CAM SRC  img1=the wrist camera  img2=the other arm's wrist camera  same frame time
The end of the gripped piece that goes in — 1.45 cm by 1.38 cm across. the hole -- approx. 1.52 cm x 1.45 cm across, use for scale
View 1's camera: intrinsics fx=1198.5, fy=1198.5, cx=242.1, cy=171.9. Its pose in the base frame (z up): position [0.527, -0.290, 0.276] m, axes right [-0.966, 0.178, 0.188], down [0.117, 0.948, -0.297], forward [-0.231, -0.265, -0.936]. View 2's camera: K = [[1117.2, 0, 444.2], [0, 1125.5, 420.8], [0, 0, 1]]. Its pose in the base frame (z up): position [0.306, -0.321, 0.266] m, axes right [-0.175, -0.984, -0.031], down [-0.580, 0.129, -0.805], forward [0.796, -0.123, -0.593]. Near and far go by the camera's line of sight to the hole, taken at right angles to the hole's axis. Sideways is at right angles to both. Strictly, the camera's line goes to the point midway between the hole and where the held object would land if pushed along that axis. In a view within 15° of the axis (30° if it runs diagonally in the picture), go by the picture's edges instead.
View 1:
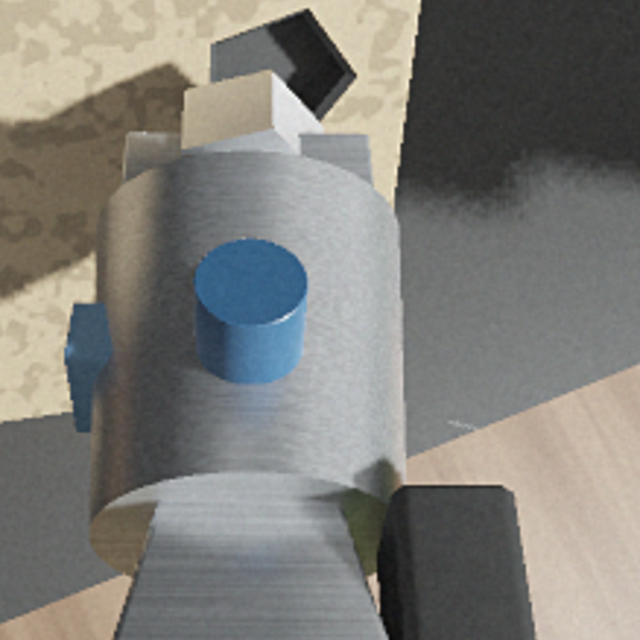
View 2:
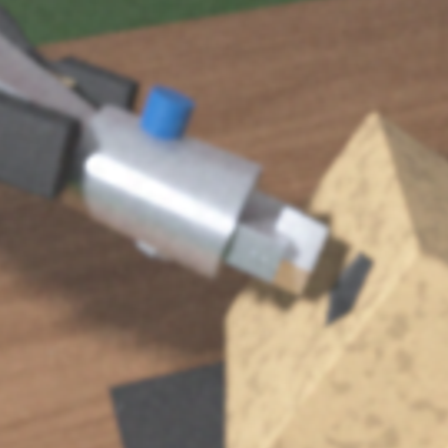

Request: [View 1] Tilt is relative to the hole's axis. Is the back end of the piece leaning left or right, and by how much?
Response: Left, 17°
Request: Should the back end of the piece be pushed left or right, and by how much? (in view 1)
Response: Right, 17°
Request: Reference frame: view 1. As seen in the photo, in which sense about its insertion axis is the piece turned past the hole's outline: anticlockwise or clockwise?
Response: anticlockwise
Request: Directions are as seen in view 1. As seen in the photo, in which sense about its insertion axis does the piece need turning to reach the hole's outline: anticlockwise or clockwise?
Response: clockwise
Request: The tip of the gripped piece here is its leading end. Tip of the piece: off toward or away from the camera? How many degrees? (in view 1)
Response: Toward, 5°
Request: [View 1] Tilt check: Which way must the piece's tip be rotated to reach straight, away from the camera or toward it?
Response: The tip must be rotated 5° away from the camera.
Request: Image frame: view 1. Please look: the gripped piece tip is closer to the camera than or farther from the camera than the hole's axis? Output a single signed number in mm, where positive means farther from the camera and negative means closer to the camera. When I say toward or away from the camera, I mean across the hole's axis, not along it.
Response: -2.2
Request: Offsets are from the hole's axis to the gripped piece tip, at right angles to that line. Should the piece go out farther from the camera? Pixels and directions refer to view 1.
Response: Yes
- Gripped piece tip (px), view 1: [247, 121]
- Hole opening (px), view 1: [276, 83]
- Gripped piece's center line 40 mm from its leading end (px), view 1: [248, 475]
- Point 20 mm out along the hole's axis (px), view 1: [335, 188]
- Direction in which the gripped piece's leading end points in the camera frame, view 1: [0.00, -0.71, 0.70]
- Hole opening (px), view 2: [347, 288]
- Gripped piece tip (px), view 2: [315, 258]
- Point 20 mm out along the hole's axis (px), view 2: [257, 236]
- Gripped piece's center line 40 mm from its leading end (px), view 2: [115, 167]
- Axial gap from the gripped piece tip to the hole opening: 6.9 mm
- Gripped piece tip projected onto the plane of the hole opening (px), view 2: [345, 276]
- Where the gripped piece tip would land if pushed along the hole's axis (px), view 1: [230, 87]
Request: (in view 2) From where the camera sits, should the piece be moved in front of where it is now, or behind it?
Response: in front
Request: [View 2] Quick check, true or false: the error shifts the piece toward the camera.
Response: False
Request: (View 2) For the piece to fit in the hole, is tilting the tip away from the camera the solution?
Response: Yes
